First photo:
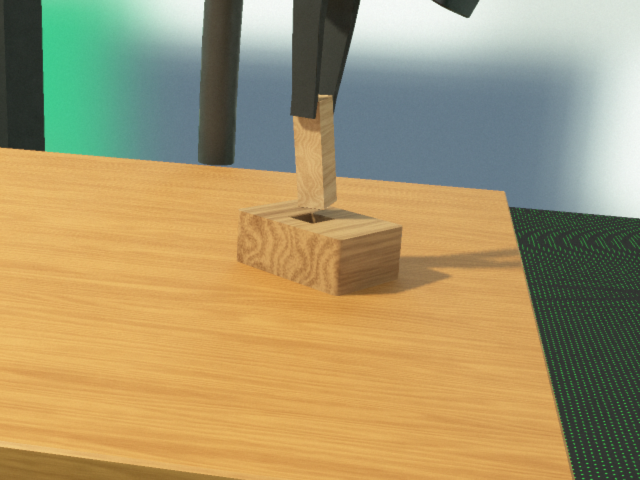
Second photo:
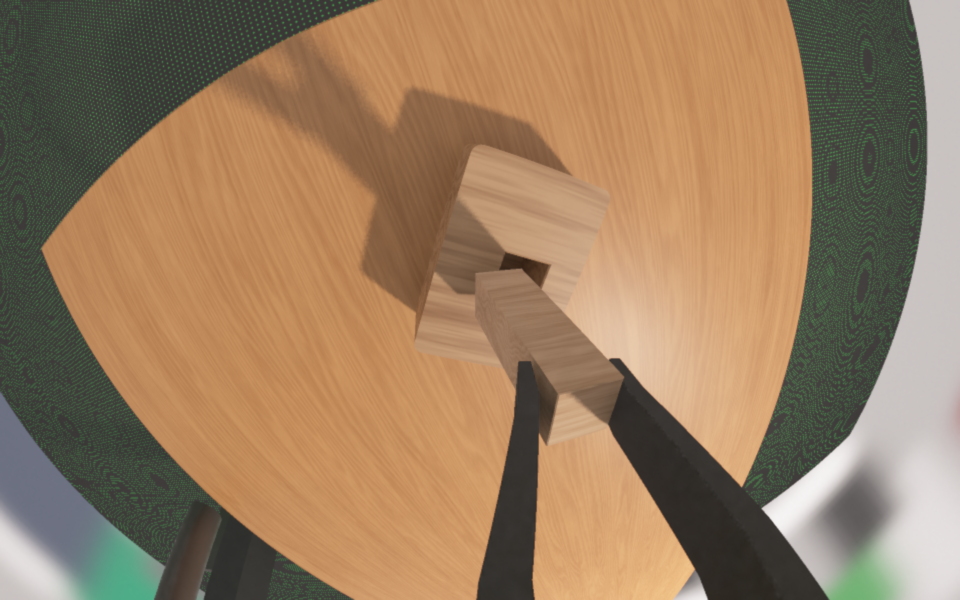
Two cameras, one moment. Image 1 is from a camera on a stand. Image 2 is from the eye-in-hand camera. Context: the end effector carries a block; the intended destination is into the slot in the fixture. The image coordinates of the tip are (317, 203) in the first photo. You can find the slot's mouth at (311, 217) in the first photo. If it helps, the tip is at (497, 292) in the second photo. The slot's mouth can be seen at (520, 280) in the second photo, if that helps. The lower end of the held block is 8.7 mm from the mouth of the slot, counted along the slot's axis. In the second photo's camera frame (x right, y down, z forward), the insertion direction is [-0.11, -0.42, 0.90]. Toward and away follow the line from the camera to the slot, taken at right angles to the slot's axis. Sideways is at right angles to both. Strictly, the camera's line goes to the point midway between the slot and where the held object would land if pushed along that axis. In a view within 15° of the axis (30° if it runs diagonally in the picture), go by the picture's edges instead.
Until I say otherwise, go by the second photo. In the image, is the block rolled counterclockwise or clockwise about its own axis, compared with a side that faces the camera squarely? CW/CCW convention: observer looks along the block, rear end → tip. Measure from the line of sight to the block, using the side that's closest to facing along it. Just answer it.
Clockwise
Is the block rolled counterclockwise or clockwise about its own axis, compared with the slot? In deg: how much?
17.3° counterclockwise
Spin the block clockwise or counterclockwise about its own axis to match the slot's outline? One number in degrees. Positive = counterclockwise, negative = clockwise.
-17.3
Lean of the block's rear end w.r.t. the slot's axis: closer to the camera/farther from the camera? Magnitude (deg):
6.2° farther
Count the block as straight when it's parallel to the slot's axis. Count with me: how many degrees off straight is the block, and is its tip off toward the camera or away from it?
6.2 degrees, toward the camera.
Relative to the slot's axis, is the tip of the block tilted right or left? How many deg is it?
6.4° left
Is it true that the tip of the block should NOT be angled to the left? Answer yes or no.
yes
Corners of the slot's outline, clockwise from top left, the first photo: (289, 216), (311, 212), (334, 219), (312, 223)
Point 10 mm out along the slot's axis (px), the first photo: (312, 205)
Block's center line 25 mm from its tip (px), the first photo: (316, 174)
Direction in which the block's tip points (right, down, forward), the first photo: [0.05, 0.93, 0.37]
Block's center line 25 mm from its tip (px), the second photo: (515, 317)
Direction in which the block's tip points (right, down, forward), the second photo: [-0.26, -0.45, 0.86]
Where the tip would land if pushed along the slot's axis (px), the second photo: (494, 285)
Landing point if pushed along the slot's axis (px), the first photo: (317, 214)
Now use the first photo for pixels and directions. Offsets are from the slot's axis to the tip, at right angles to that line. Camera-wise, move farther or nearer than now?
Nearer
